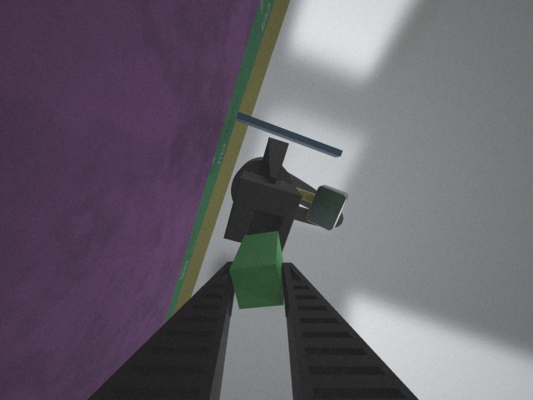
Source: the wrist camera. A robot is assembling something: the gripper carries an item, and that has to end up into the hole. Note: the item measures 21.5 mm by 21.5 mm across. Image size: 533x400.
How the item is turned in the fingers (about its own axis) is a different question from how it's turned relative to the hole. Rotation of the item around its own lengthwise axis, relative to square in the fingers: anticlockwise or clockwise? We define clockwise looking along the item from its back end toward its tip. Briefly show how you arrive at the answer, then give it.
Across its tip, its midline runs from (247, 250) to (280, 246)
Square in the fingers, that would run from (247, 247) to (281, 249)
So it's rolled about 12° anticlockwise
Final answer: Anticlockwise
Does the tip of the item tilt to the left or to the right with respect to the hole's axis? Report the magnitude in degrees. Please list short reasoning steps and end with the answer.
Tip at (264, 248)
30 mm back along its center line: (258, 278)
If it were straight, that would be at (264, 279)
The difference has a component of 5.8 px to the left
At about 2.03 px/mm, that's 5.8 / 2.03 = 2.9 mm
Its back end leans asin(2.9 / 30) = 6° that way, so its tip points to the right
Final answer: 6 degrees right
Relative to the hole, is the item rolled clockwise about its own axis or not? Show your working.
Across its tip, its midline runs from (247, 250) to (280, 246)
Matched to the hole, that would run from (248, 243) to (280, 253)
So it's rolled about 27° anticlockwise
Final answer: No
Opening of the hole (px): (264, 226)
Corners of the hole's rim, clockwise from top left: (254, 209), (283, 217), (274, 243), (246, 235)
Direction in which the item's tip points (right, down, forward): [0.08, -0.25, 0.97]
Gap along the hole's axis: 29.1 mm
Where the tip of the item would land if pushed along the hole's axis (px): (263, 229)
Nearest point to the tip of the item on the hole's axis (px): (265, 245)
